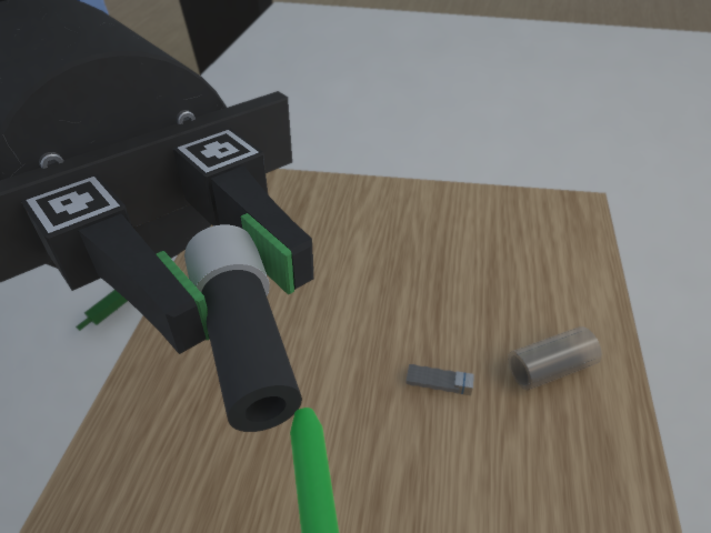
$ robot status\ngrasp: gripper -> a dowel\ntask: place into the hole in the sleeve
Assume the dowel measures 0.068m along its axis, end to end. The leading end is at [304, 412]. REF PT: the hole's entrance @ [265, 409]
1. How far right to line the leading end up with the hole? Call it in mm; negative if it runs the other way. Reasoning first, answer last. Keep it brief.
Leading end at [304, 412], hole at [265, 409]
Gap along the axis ≈ 3.1 mm
Pushed straight in, it lands at [298, 397]
Its miss has a component of 35.4 px right
Scale that way ≈ 5.94 px/mm
Offset = 35.4 / 5.94 = 6.0 mm
Answer: -6.0
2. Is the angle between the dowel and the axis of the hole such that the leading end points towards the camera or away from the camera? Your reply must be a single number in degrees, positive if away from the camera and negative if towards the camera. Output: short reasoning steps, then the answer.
Leading end at [304, 412]
10 mm back along its center line: [311, 471]
If it were straight, that would be at [322, 465]
The difference has a component of 2.5 px away from the camera
At about 2.85 px/mm, that's 2.5 / 2.85 = 0.9 mm
Its rear end leans asin(0.9 / 10) = 5° that way, so its leading end points towards the camera
Answer: -5
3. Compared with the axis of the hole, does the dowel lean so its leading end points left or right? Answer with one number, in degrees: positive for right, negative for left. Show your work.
Leading end at [304, 412]
10 mm back along its center line: [311, 471]
If it were straight, that would be at [322, 465]
The difference has a component of 11.6 px left
At about 6.52 px/mm, that's 11.6 / 6.52 = 1.8 mm
Its rear end leans asin(1.8 / 10) = 10° that way, so its leading end points right
Answer: 10
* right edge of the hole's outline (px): [285, 402]
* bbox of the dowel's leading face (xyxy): [294, 407, 313, 416]
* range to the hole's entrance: 9.3 cm
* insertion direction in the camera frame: [-0.36, -0.64, 0.68]
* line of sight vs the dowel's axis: 64°
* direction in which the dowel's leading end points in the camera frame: [-0.19, -0.74, 0.64]
